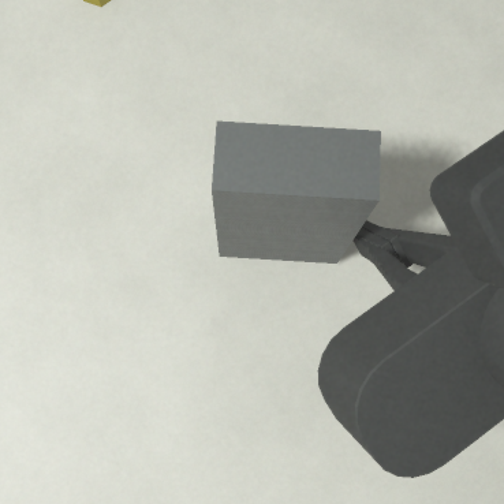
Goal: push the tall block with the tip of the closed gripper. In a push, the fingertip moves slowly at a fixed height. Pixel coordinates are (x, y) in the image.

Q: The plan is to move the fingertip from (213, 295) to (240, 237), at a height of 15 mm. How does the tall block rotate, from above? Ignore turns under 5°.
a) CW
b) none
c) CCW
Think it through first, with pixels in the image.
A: In the image, it goes mostly up.
The center of mass is at (286, 204). Projected to the push's height, it's at (281, 228).
The push's line passes left of the center of mass.
Pushing up, left of the center of mass, turns it clockwise.
Answer: a
